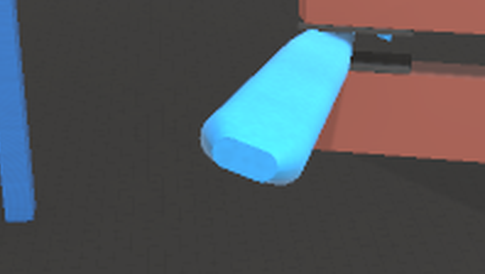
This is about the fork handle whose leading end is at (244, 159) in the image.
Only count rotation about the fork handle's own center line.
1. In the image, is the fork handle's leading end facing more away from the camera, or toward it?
toward
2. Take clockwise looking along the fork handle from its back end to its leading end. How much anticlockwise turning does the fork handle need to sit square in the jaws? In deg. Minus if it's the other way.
-17.6
